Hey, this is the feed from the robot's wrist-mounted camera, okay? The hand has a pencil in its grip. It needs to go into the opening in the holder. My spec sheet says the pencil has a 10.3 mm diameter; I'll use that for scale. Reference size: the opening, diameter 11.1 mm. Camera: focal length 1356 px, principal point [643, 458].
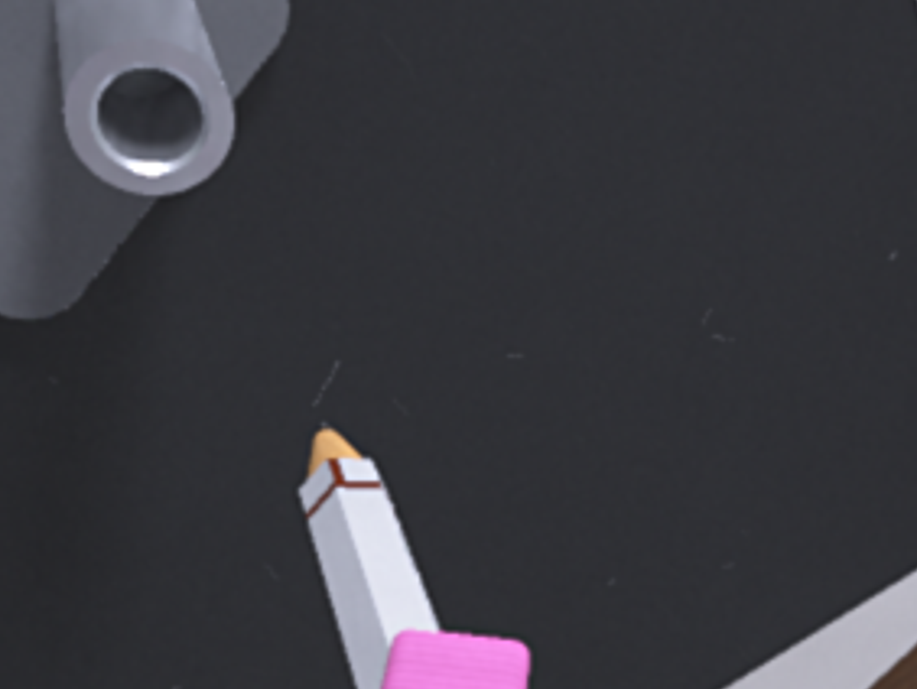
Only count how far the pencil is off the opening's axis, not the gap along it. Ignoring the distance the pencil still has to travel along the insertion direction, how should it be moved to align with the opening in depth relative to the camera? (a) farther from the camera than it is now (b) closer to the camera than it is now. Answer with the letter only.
b
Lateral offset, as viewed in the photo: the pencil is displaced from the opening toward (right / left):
Right
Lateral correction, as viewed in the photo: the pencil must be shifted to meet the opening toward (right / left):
Left
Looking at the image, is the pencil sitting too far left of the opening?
No
